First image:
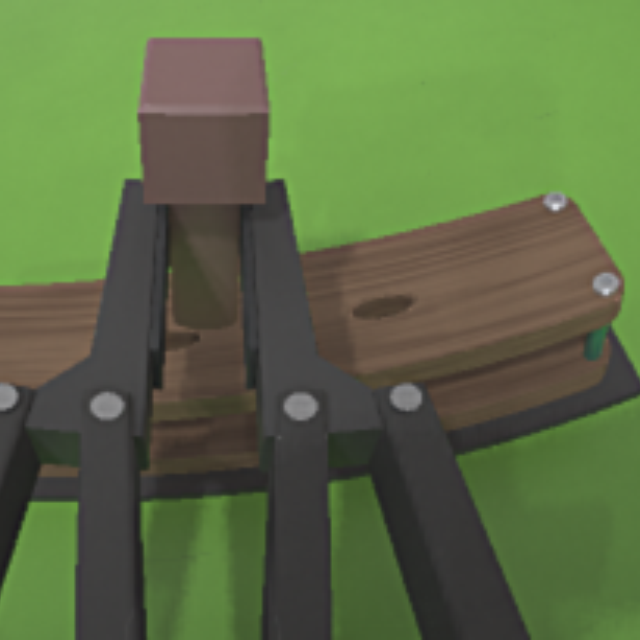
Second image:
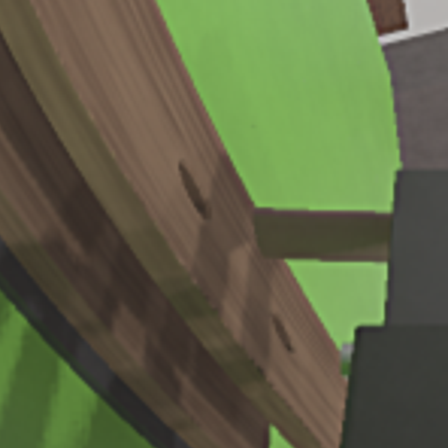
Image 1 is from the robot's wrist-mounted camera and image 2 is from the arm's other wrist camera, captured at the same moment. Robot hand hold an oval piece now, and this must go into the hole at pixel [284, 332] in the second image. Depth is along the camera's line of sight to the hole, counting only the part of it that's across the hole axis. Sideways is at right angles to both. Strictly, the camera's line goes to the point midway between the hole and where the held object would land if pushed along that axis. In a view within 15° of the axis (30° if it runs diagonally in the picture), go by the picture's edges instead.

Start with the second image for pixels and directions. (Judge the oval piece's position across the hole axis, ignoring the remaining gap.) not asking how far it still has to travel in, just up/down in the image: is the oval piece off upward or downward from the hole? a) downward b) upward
b
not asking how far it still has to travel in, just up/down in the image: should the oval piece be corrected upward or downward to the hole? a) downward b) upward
a
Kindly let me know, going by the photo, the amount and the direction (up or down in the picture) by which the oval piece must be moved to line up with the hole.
Down, 23 mm
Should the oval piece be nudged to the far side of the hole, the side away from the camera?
Yes
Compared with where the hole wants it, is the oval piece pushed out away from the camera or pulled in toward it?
Pulled in
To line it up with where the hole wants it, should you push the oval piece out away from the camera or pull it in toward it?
Push out
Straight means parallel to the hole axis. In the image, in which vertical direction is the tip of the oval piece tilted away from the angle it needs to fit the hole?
Up
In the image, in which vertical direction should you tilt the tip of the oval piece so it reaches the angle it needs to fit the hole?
Down
